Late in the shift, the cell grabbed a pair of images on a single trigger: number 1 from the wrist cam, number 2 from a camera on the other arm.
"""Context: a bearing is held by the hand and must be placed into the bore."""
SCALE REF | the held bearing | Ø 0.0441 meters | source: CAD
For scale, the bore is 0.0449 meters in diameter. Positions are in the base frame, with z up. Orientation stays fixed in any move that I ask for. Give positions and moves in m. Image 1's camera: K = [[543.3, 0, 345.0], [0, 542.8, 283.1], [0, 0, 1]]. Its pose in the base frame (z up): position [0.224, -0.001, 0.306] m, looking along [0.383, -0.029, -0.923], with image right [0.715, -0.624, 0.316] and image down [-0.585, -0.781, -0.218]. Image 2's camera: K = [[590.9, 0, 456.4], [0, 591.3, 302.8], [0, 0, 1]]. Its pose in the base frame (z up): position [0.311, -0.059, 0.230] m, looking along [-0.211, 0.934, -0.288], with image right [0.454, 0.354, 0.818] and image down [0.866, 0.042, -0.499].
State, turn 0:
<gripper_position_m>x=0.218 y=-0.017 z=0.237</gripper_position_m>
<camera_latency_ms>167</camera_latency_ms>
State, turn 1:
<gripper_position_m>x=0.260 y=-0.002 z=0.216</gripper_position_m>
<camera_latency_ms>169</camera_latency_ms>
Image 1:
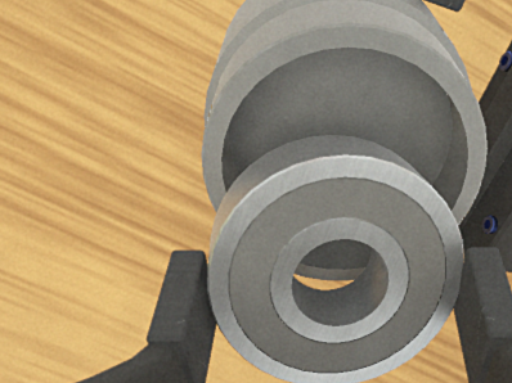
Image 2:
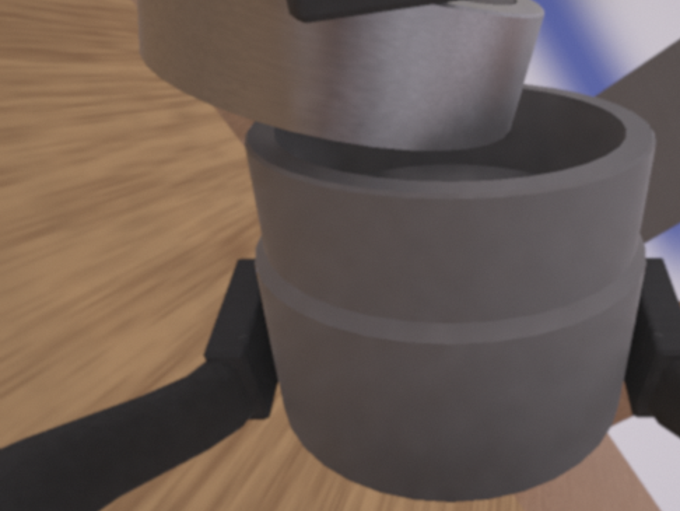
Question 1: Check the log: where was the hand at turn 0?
x=0.218 y=-0.017 z=0.237
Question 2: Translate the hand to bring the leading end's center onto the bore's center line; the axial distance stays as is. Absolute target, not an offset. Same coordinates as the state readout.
x=0.265 y=0.004 z=0.227
